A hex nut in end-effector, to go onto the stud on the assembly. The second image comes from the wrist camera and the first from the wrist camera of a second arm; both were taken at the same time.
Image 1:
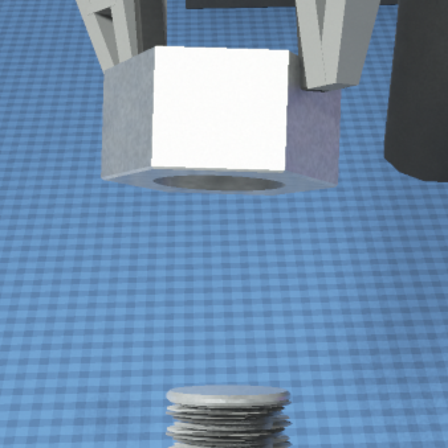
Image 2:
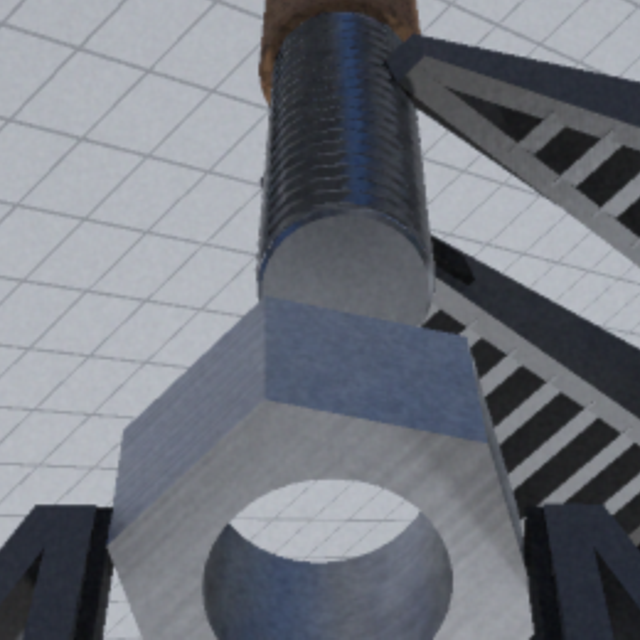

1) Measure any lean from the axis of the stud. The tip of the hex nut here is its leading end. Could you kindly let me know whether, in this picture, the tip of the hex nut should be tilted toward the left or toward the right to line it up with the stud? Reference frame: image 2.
The tip should be tilted toward the right.
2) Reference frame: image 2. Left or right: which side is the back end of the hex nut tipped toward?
Right
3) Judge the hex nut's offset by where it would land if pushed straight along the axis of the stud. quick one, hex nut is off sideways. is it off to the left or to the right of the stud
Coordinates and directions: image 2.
to the left
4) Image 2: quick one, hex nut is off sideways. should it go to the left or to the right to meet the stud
to the right
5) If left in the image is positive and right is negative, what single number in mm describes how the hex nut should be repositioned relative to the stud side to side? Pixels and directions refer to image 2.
-1.9 mm
